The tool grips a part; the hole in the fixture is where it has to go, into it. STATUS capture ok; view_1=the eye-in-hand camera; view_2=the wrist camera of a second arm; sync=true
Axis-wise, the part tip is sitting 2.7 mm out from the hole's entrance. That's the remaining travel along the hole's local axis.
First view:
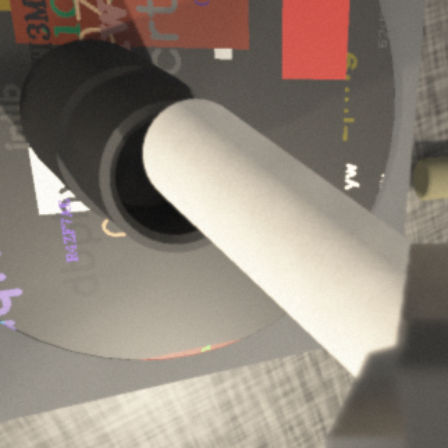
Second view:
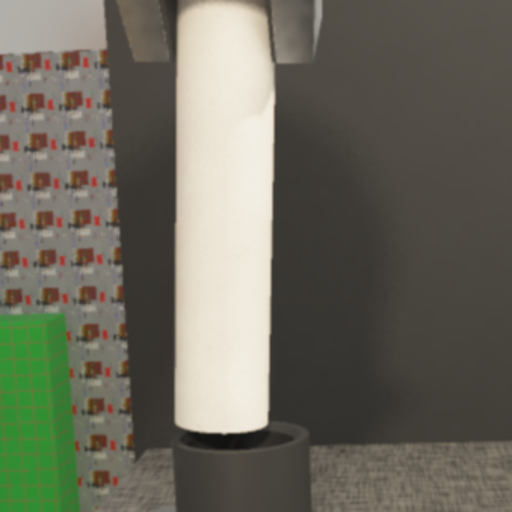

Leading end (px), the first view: [197, 153]
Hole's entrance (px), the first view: [180, 180]
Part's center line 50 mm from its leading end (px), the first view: [313, 249]
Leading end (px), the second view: [221, 421]
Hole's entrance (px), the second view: [240, 435]
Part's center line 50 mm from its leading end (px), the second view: [223, 224]
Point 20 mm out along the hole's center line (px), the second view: [236, 357]
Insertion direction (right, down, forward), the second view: [0.04, 0.99, 0.16]
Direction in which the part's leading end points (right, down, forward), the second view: [-0.02, 0.99, 0.17]
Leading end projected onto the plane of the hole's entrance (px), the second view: [222, 432]
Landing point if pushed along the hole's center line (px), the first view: [191, 150]

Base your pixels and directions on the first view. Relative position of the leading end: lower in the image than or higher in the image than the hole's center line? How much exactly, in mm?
Higher, 6 mm

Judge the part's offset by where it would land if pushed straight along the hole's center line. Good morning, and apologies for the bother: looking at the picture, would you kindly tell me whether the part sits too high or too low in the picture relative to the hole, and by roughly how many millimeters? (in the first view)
Too high, by 6 mm

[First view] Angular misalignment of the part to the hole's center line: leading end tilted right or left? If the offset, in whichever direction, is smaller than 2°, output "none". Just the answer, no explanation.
none

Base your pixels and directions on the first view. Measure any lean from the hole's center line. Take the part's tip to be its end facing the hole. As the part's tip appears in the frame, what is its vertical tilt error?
Tip tilted up

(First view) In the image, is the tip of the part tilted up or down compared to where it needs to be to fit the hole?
up
